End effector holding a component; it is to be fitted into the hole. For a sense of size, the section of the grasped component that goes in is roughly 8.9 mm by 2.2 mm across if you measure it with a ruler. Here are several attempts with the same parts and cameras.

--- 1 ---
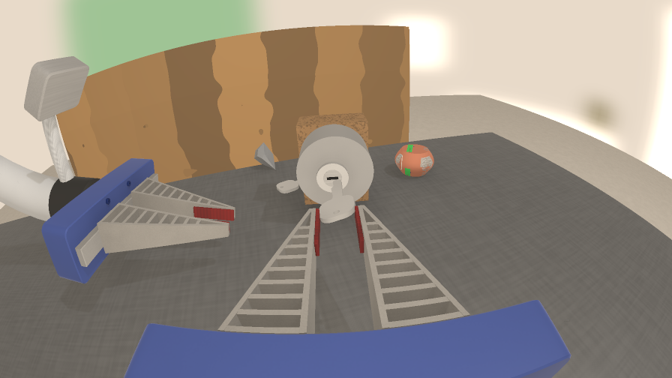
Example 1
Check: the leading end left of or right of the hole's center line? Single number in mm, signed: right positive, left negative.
2
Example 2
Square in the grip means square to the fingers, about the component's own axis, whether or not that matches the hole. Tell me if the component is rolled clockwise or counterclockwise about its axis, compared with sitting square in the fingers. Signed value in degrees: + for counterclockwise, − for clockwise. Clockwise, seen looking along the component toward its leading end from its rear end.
16.9
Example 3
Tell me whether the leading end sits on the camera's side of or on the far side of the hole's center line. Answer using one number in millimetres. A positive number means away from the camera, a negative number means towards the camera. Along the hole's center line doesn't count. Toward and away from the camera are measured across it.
-3
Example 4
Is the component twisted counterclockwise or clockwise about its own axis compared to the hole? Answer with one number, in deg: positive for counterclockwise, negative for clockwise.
16.9
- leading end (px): (335, 181)
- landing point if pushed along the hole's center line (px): (335, 174)

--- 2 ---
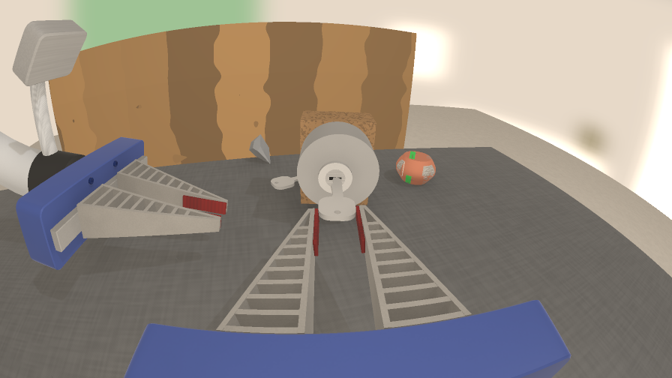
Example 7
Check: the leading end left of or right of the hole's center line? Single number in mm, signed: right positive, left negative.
0
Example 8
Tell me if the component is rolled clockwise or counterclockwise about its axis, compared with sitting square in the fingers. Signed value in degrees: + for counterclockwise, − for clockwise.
-6.0
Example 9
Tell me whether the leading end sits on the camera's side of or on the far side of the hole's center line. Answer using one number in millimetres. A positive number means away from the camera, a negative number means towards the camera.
0
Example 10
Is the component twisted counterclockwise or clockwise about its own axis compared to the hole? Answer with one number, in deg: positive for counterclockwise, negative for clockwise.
0.0
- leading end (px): (335, 178)
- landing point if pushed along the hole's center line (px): (335, 178)

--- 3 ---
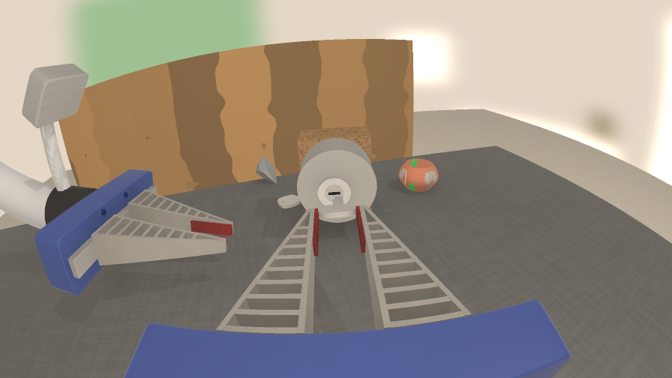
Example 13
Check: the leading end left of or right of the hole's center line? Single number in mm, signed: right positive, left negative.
2
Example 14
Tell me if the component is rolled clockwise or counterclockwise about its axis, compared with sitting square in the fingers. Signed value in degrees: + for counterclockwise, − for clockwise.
1.7
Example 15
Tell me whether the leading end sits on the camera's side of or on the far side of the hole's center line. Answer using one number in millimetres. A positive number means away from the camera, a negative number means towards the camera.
2
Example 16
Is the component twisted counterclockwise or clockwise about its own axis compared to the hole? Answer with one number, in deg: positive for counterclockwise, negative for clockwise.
1.9
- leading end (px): (337, 197)
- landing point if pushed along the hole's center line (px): (337, 196)

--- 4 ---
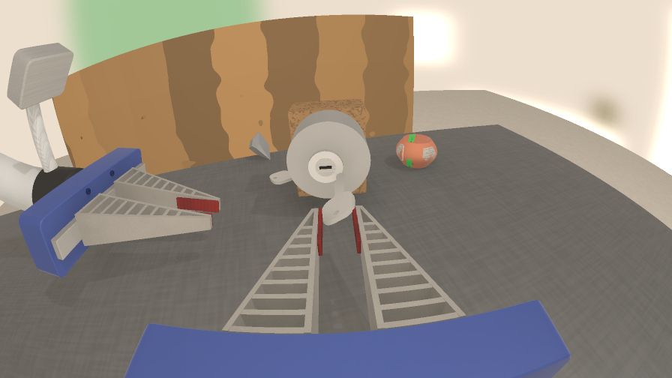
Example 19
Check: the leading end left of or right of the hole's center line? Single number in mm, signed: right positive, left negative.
10
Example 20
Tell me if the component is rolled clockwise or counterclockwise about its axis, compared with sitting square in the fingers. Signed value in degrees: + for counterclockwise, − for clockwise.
31.0
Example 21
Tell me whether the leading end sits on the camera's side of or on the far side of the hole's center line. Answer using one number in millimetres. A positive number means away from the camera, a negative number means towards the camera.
6
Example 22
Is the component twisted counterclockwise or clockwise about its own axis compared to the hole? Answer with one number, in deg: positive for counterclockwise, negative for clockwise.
30.9
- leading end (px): (339, 174)
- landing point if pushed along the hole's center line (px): (339, 174)

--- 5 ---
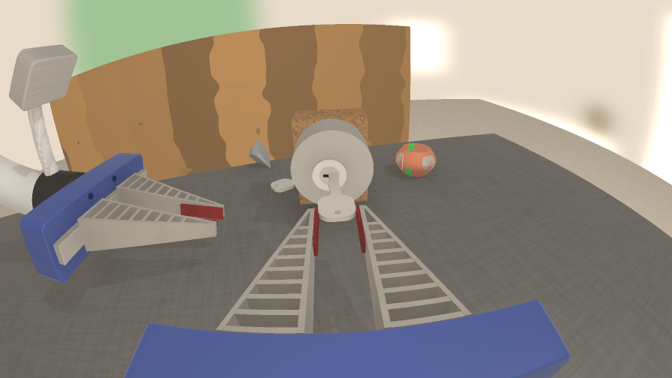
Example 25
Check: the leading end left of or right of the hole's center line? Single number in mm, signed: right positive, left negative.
1
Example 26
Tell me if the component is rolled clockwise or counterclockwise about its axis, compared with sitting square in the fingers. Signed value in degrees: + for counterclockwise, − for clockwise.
-1.6
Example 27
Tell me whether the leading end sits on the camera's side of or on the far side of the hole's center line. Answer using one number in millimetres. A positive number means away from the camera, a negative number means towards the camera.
-1
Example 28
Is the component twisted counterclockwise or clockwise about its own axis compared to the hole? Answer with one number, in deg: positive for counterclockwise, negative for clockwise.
-0.6
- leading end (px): (330, 174)
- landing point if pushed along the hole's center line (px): (330, 174)

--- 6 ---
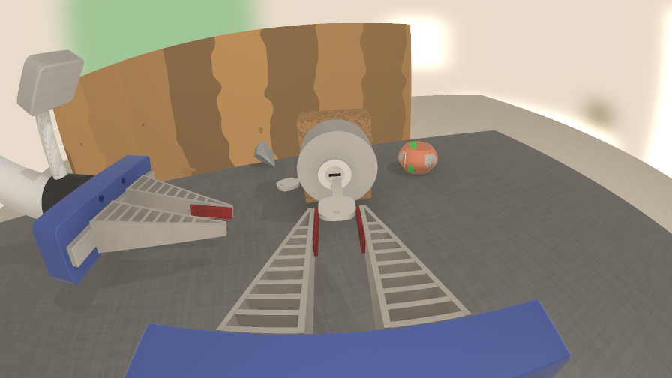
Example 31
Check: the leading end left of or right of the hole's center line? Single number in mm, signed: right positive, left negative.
0
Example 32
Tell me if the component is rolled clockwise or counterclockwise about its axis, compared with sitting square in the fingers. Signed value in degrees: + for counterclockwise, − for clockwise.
0.0
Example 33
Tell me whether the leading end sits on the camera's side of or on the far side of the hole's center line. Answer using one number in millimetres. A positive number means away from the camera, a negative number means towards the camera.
0
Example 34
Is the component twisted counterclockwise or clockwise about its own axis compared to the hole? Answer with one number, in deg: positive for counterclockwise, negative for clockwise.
0.0
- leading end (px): (335, 178)
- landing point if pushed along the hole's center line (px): (334, 175)

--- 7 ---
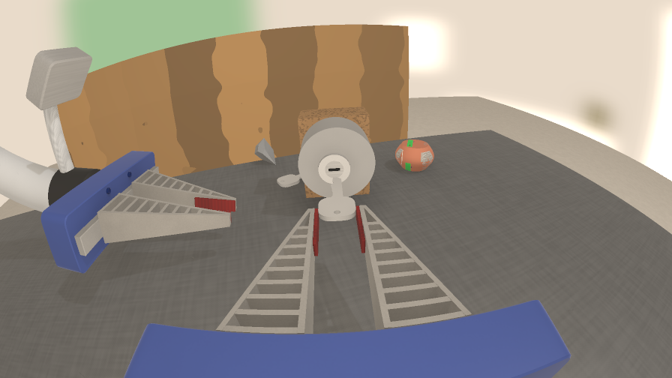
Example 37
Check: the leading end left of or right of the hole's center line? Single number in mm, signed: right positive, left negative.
0
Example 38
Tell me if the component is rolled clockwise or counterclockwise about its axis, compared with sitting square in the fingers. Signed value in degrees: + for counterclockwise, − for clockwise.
0.0
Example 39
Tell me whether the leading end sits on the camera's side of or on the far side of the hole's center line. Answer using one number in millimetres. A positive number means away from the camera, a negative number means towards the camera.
0
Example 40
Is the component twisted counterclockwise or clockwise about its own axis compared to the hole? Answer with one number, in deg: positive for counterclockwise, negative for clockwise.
0.3
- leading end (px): (335, 178)
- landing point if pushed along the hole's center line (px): (334, 169)

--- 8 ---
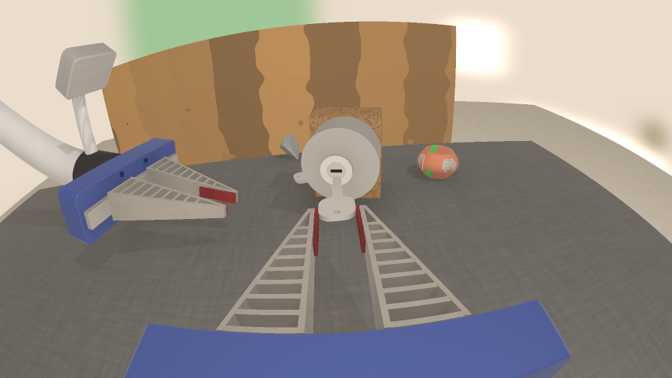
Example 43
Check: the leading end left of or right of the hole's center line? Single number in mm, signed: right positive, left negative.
1
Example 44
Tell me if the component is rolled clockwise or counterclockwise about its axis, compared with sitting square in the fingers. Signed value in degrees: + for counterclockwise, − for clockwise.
2.5
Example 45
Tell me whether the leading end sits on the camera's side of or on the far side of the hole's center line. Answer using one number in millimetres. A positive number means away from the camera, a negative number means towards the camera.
1
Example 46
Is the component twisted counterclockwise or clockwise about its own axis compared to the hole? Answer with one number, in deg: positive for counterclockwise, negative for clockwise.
2.5
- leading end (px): (335, 178)
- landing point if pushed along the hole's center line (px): (337, 172)
